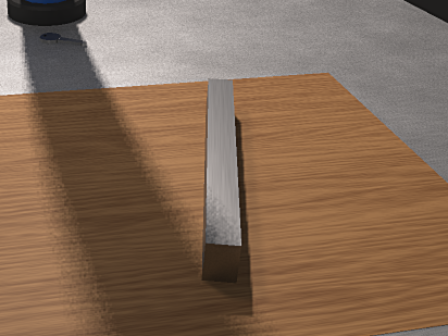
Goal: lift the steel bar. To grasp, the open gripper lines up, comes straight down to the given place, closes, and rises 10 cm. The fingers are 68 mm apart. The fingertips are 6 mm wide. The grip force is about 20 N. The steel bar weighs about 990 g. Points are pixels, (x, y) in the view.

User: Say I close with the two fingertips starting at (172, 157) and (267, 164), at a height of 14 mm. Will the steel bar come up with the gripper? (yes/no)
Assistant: yes
